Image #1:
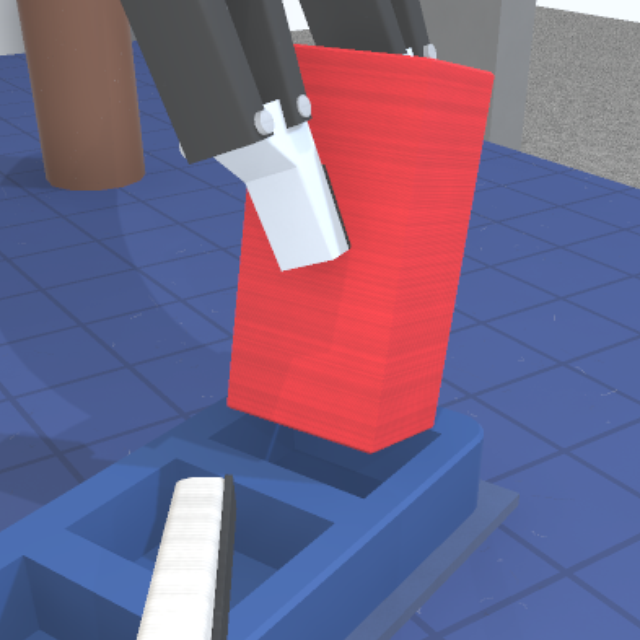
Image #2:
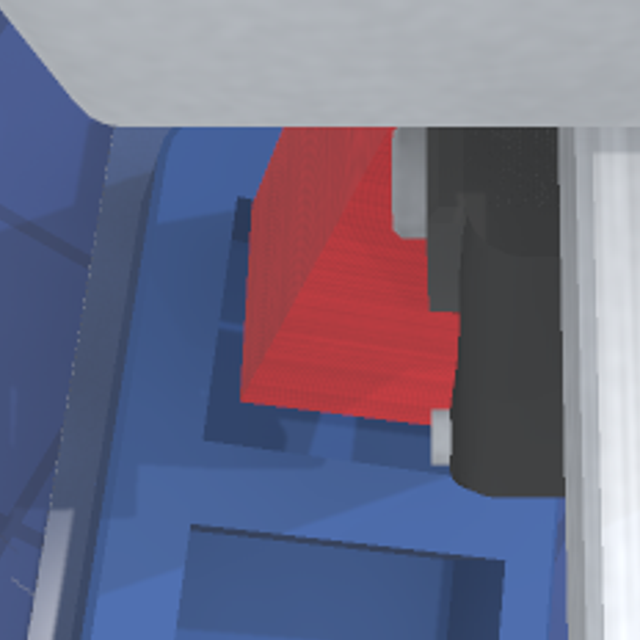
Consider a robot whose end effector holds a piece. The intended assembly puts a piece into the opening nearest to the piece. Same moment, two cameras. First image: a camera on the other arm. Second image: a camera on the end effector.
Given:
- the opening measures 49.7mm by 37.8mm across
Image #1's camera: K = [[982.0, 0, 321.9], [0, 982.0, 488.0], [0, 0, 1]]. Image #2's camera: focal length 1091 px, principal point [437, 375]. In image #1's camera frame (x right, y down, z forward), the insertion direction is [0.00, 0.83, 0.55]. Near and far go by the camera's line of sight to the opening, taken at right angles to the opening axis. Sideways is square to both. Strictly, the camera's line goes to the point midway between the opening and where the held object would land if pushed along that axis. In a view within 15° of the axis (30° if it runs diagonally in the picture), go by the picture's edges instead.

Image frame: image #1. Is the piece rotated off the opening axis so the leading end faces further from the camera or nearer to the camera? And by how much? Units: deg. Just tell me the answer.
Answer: nearer, 12°
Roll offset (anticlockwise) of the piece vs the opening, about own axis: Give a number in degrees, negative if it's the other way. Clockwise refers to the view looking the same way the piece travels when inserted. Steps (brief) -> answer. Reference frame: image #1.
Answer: Across its leading end, its midline runs from [265, 397] to [401, 440]
Matched to the opening, that would run from [266, 397] to [400, 441]
So it's rolled about 2° anticlockwise
So: 2
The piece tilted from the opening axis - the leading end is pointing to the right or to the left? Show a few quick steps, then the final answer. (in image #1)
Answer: Leading end at [330, 418]
50 mm back along its center line: [356, 225]
If it were straight, that would be at [331, 234]
The difference has a component of 26.1 px to the right
At about 4.14 px/mm, that's 26.1 / 4.14 = 6.3 mm
Its rear end leans asin(6.3 / 50) = 7° that way, so its leading end points to the left
So: left
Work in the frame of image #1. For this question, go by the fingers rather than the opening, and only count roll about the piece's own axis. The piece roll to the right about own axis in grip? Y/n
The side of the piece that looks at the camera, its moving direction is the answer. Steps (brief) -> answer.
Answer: Across its leading end, its midline runs from [265, 397] to [401, 440]
Square in the fingers, that would run from [261, 398] to [404, 439]
So it's rolled about 5° to the left
So: no
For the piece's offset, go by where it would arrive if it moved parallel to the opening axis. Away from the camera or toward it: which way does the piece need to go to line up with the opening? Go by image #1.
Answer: toward
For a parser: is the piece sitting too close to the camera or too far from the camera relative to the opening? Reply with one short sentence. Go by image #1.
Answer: It is too far from the camera.
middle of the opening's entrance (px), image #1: [325, 436]
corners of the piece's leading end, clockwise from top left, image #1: [229, 407], [297, 388], [429, 428], [370, 454]
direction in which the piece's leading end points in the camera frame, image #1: [-0.12, 0.92, 0.37]
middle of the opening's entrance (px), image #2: [378, 343]
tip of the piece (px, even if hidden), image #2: [389, 323]
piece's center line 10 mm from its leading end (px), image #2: [411, 293]
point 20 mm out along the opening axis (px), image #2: [422, 317]
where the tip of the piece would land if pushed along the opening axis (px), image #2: [380, 328]
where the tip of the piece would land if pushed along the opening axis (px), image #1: [330, 432]
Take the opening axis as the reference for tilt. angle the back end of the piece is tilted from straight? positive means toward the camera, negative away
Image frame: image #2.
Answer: -8°
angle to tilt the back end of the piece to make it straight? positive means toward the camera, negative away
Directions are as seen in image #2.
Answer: +8°
